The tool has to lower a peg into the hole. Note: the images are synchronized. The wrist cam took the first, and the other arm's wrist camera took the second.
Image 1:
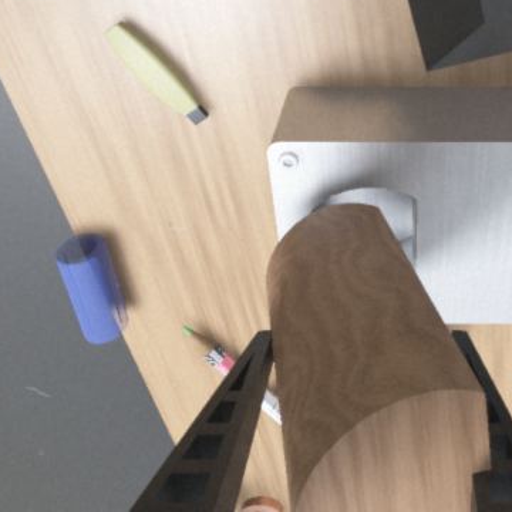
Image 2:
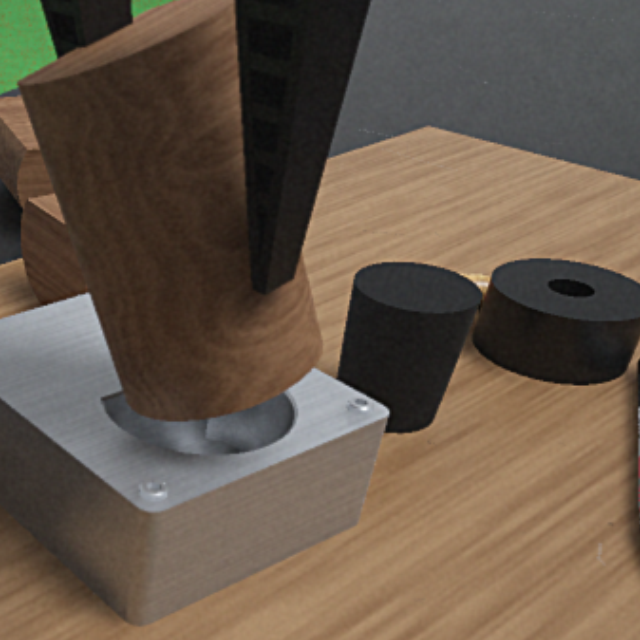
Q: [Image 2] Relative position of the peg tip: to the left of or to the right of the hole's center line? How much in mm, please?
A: right, 3.7 mm
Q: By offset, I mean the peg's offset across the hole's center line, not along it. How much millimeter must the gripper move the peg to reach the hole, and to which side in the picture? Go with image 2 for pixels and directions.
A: 3.7 mm to the left
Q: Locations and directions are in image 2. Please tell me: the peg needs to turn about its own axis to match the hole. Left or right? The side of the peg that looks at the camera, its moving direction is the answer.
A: left
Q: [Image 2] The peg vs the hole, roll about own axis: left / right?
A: right
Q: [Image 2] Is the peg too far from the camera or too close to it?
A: Too close to the camera, by 6.6 mm.
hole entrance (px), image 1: (372, 246)
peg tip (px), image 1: (344, 274)
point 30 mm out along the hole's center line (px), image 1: (368, 334)
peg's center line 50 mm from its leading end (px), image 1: (392, 412)
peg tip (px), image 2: (220, 367)
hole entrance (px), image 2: (197, 400)
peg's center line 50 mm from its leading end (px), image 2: (154, 138)
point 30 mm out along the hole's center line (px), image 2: (216, 276)
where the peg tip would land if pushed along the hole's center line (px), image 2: (212, 418)
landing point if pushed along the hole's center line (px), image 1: (347, 240)
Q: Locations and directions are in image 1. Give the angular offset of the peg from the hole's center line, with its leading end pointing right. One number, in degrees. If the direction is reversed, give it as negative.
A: -14.4
